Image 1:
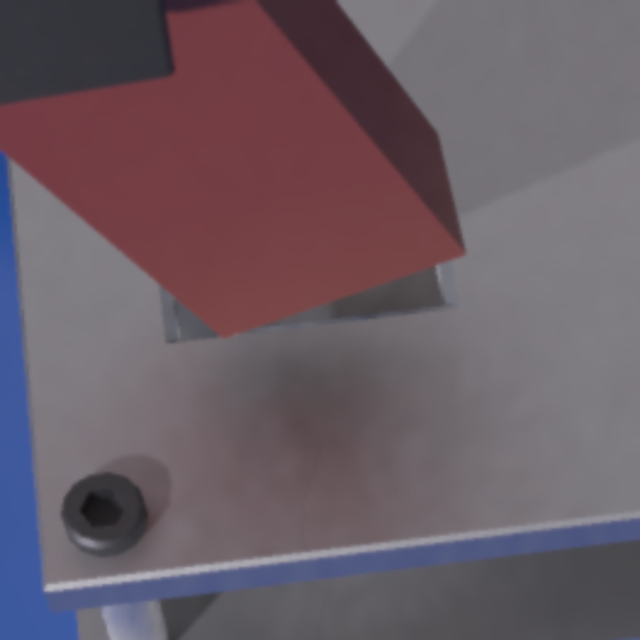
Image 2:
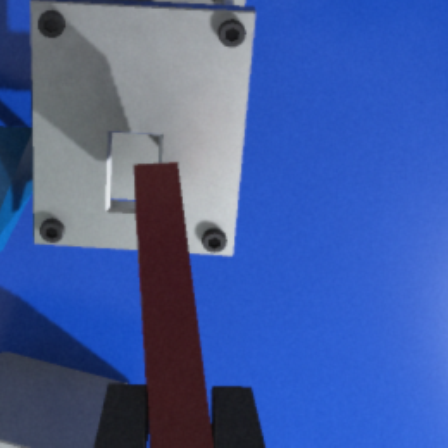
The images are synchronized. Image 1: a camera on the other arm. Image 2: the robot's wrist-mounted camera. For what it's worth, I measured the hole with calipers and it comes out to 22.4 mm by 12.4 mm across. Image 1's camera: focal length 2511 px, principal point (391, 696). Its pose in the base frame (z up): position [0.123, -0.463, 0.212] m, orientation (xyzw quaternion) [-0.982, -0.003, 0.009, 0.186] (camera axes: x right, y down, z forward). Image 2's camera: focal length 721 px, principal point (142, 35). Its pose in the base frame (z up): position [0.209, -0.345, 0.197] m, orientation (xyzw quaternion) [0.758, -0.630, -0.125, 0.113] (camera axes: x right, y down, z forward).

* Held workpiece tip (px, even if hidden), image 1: (335, 242)
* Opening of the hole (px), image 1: (302, 251)
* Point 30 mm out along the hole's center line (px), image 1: (281, 31)
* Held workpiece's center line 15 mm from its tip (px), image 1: (264, 168)
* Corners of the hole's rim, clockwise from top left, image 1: (162, 204), (425, 172), (445, 299), (176, 331)
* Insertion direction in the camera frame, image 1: [0.02, 0.37, 0.93]
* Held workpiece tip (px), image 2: (155, 187)
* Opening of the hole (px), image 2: (133, 173)
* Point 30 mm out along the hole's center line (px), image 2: (126, 242)
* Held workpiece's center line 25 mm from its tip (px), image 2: (163, 276)
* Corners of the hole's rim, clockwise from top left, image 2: (111, 134), (159, 137), (155, 211), (109, 209)
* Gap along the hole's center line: 10.3 mm
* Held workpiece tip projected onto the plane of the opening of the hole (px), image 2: (156, 166)
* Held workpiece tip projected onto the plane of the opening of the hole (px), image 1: (340, 308)

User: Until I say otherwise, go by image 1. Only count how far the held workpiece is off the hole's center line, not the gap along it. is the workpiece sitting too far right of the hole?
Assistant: yes

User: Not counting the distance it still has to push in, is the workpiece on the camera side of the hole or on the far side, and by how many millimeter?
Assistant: On the camera side, 5.8 mm.

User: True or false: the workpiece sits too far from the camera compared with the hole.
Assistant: False

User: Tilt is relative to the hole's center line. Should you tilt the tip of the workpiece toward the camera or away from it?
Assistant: toward

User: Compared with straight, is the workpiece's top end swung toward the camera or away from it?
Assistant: The top end is swung toward the camera.

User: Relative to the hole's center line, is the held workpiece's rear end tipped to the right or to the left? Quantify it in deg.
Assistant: Left, 19°

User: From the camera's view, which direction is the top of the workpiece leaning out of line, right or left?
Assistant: Left

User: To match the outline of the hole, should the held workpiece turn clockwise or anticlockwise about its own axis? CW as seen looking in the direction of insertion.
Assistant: Clockwise

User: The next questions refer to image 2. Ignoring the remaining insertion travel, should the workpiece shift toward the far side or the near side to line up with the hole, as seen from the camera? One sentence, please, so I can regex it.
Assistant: It should shift toward the far side.

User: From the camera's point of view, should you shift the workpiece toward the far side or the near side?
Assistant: The far side

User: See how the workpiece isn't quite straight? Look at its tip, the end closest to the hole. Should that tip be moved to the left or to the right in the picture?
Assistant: Right

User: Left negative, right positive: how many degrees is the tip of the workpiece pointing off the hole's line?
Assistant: -7°
